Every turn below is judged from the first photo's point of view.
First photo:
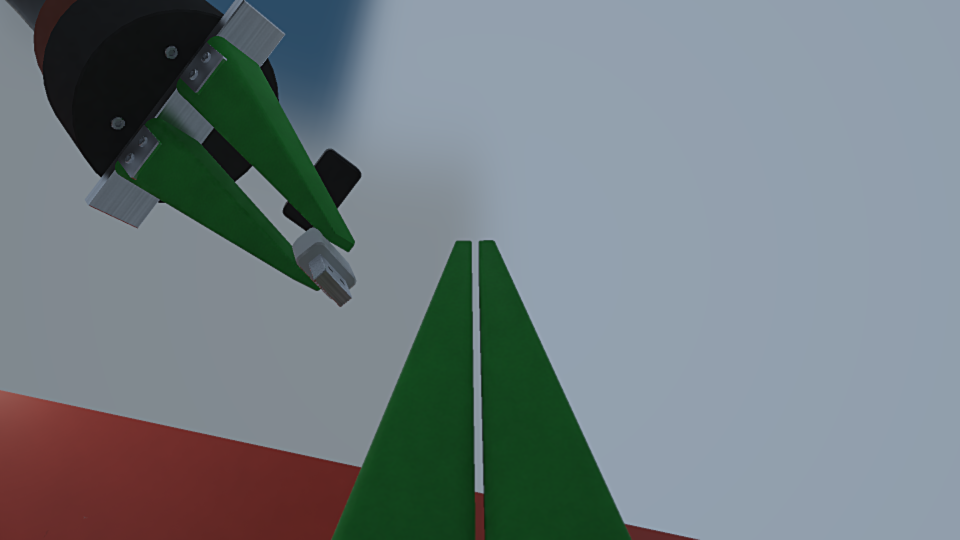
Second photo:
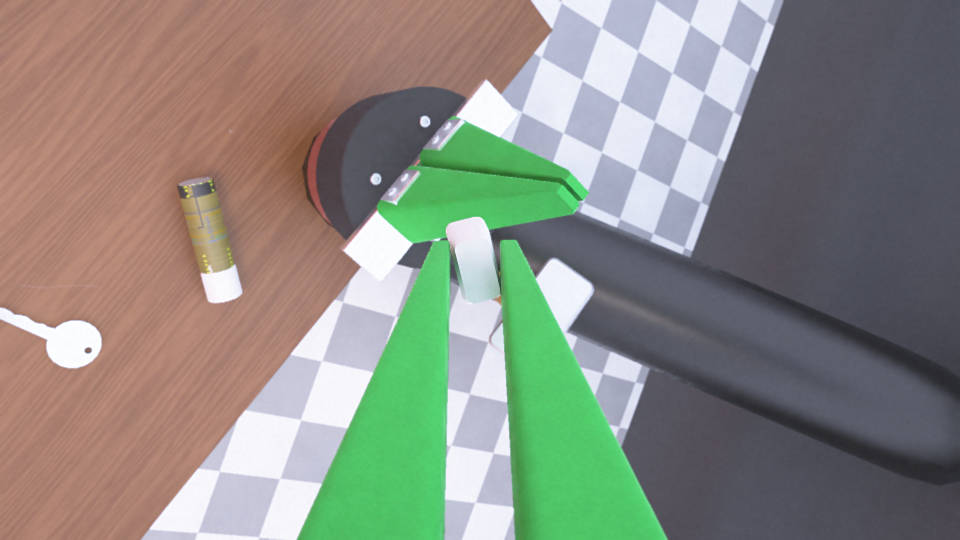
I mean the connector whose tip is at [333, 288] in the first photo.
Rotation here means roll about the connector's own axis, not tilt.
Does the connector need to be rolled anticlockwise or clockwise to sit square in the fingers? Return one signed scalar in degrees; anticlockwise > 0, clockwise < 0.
13
